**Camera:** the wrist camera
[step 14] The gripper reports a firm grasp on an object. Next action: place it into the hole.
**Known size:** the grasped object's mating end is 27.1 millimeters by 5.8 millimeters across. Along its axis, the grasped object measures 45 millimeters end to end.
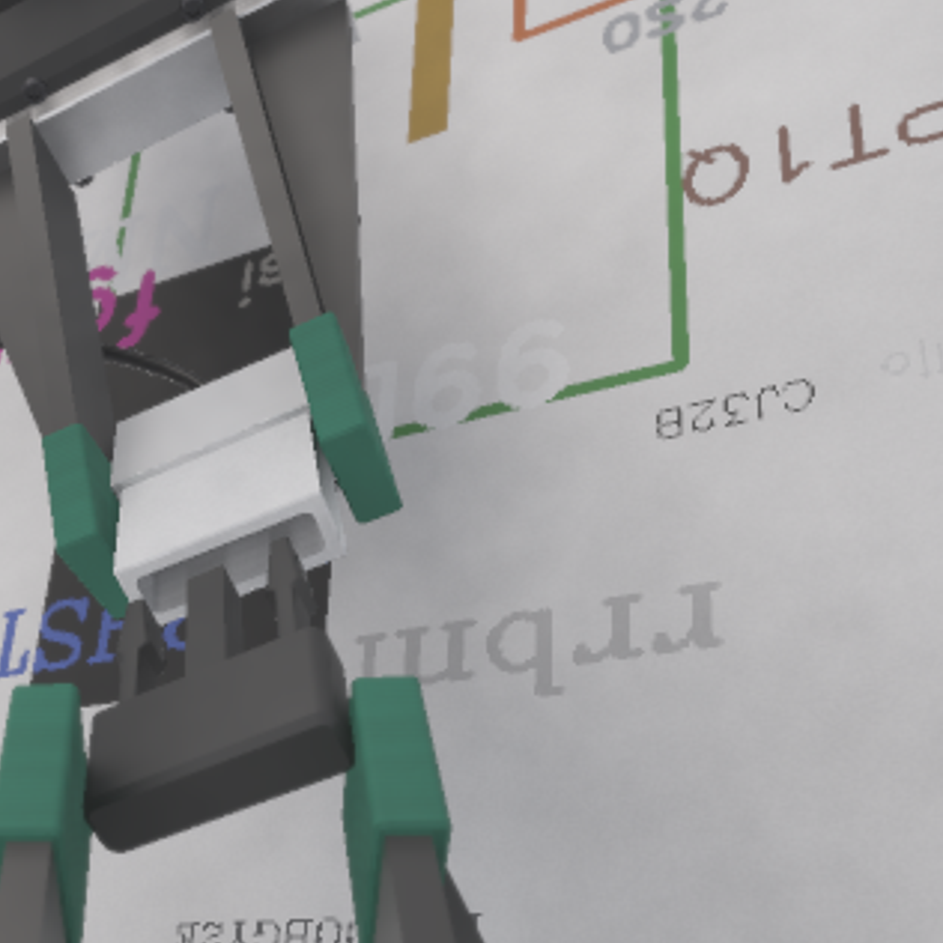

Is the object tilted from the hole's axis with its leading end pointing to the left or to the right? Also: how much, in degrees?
0.1 degrees right

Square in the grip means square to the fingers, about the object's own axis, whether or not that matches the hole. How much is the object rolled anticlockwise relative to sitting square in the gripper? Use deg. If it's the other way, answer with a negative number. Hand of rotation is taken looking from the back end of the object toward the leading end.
+24.4

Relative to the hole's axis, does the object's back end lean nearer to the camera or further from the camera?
nearer

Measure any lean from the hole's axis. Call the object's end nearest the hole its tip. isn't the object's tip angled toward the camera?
no

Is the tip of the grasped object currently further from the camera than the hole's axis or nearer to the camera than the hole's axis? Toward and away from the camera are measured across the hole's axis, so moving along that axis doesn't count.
nearer

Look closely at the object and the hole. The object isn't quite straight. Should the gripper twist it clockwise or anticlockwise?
clockwise

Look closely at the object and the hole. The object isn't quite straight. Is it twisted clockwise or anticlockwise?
anticlockwise
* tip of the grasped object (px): [214, 587]
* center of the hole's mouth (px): [229, 564]
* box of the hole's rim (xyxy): [133, 509, 328, 616]
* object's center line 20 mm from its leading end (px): [215, 667]
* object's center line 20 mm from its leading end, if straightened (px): [215, 670]
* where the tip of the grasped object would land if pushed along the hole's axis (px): [213, 537]
